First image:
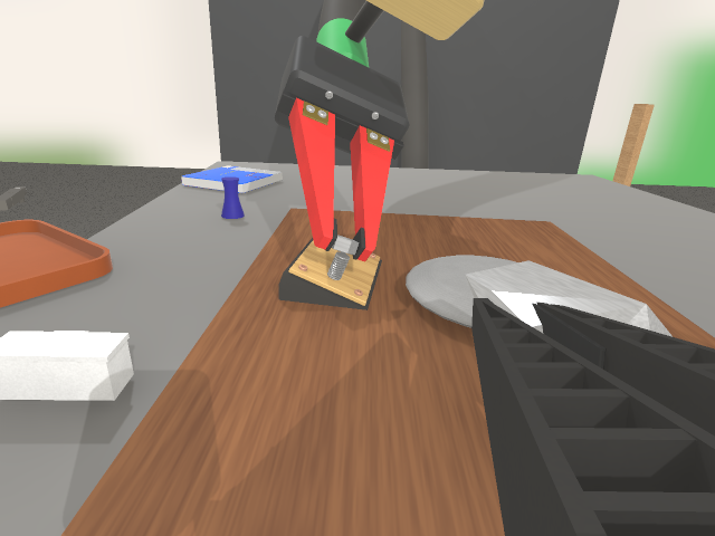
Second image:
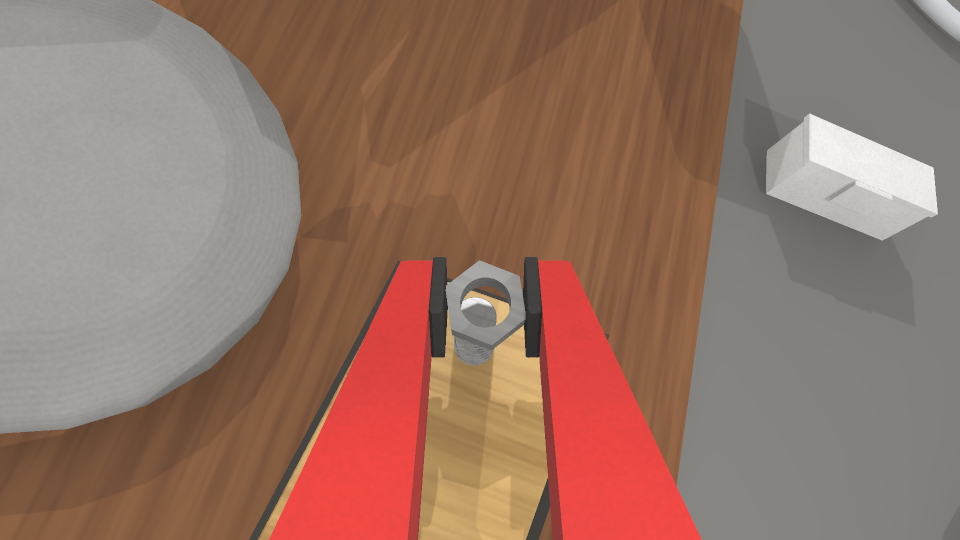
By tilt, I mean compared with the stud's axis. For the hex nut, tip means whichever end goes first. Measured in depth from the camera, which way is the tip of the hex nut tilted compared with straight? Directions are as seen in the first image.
Toward the camera
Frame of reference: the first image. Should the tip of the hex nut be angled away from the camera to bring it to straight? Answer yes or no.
yes
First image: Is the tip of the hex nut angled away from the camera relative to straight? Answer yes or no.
no
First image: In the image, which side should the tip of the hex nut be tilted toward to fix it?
Left
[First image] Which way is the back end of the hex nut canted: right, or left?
It's canted left.
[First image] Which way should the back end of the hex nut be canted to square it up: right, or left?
It should be canted right.
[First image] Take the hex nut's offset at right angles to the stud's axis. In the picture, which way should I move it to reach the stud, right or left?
right
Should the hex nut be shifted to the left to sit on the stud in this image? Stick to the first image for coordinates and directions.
No
